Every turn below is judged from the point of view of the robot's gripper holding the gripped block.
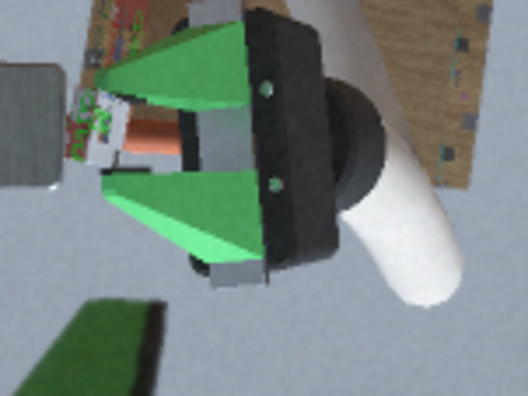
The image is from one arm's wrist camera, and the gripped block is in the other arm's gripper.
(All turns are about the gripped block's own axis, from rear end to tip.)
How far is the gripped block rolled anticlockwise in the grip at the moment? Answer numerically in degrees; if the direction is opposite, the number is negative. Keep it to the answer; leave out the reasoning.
14
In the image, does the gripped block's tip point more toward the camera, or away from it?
toward
